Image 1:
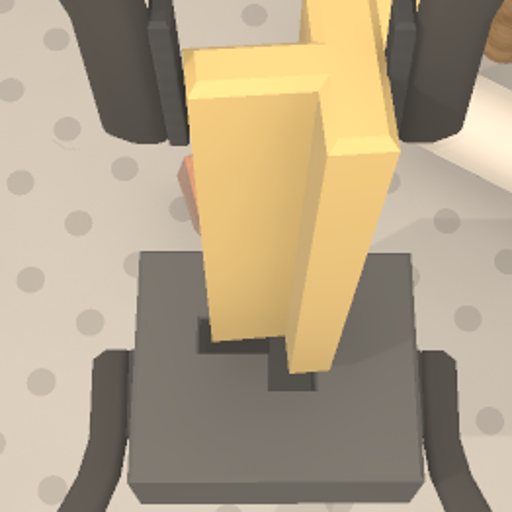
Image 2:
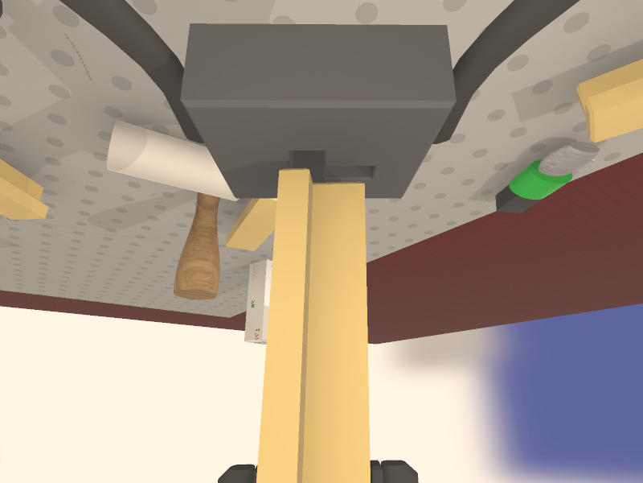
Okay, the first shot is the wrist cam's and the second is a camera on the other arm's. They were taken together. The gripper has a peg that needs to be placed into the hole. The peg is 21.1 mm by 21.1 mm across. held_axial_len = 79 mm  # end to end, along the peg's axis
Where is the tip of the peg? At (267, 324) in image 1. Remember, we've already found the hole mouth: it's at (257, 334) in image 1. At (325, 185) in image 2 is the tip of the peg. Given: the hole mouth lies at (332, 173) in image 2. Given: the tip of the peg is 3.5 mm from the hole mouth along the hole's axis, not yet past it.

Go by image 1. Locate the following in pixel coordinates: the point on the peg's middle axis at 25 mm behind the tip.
(271, 271)

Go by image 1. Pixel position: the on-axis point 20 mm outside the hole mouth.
(256, 289)

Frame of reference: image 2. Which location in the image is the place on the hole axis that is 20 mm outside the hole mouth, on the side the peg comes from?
(332, 243)

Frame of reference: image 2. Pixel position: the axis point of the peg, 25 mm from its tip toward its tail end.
(323, 274)

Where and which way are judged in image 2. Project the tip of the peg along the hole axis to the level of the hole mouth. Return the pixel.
(325, 174)

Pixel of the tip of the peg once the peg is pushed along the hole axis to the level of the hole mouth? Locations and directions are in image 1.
(267, 331)

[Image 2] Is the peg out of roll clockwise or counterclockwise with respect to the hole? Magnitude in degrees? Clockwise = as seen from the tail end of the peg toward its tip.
6 deg counterclockwise

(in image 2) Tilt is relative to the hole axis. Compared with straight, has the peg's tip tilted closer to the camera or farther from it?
Farther from the camera.

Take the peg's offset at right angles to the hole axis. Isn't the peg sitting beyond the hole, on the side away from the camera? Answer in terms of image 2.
Yes

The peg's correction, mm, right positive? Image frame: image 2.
1.9 mm

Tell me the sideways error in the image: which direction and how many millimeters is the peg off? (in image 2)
Left, 1.9 mm

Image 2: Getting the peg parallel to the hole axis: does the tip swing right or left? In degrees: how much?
1 deg left

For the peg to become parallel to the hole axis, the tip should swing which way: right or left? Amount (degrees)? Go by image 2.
1 deg left
